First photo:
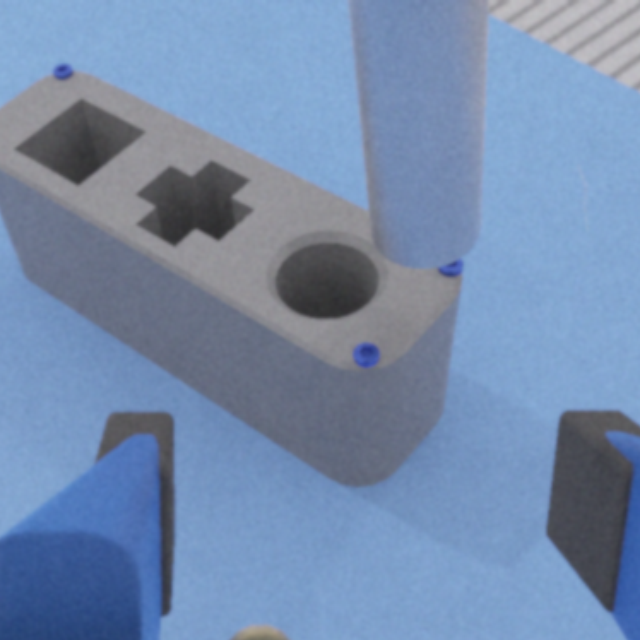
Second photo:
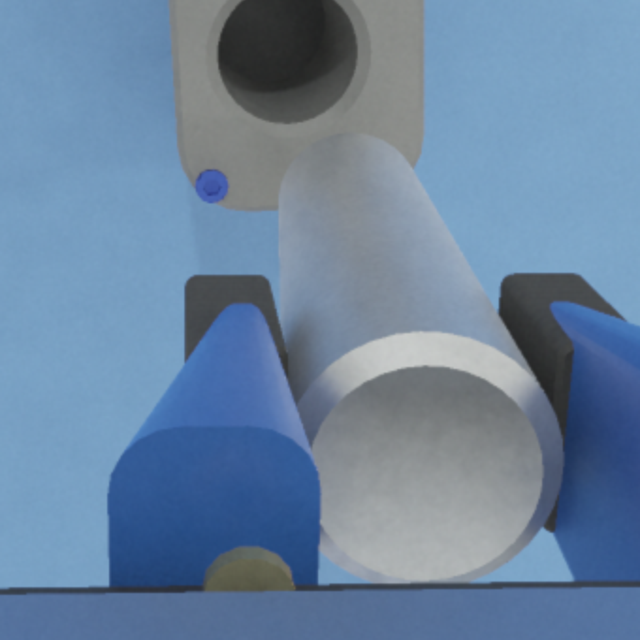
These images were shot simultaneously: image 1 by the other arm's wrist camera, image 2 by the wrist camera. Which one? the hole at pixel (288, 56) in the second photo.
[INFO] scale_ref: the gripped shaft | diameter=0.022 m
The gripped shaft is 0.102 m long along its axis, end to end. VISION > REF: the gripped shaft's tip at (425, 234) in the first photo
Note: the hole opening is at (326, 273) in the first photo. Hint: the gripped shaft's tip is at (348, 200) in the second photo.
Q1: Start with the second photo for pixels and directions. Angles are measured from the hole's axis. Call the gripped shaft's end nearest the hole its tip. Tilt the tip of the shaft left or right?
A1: Left

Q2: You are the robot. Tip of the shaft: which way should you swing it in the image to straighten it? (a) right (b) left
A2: b

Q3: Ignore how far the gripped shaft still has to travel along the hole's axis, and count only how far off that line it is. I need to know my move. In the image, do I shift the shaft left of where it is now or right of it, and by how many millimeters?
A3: Left of it, 8 mm

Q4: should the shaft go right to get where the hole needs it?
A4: no

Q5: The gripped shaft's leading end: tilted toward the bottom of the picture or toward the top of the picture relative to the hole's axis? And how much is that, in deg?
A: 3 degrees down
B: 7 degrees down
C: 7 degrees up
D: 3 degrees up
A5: A

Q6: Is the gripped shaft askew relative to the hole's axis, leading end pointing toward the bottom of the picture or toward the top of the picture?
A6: Down

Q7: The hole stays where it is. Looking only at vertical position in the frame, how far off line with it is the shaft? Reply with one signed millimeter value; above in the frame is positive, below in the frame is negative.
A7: -20 mm

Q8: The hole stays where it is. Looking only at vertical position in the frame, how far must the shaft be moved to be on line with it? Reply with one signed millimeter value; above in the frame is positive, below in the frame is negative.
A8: +20 mm
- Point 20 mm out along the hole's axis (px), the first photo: (325, 208)
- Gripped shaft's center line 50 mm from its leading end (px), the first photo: (418, 21)
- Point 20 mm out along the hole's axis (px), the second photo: (301, 74)
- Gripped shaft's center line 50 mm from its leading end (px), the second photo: (372, 288)
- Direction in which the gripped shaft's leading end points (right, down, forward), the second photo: [0.05, -0.26, 0.96]
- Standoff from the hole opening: 18 mm
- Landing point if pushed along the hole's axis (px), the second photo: (333, 172)
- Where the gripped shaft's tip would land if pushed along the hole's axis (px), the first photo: (419, 294)

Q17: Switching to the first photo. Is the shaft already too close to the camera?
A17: Yes
